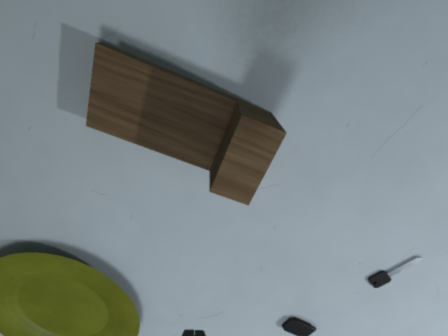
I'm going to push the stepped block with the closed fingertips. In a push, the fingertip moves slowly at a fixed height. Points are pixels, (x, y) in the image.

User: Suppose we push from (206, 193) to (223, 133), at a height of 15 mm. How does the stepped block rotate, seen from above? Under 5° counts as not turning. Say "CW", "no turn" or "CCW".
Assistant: CCW
